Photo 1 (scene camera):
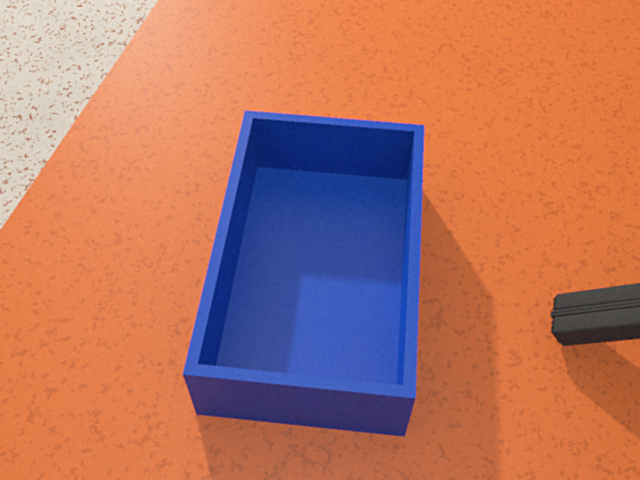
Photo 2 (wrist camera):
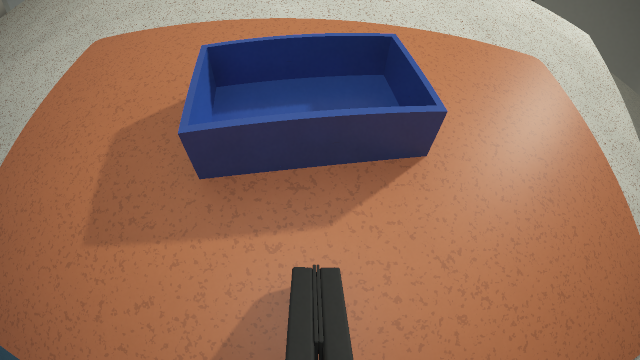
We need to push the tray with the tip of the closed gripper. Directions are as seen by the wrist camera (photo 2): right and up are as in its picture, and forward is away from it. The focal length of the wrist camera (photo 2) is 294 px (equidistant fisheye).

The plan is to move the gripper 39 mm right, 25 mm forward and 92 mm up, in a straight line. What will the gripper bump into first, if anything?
The tray

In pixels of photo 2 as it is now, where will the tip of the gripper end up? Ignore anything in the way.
(395, 68)

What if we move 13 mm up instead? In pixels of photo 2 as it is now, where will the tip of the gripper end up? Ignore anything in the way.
(315, 242)

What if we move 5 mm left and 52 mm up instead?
(303, 138)
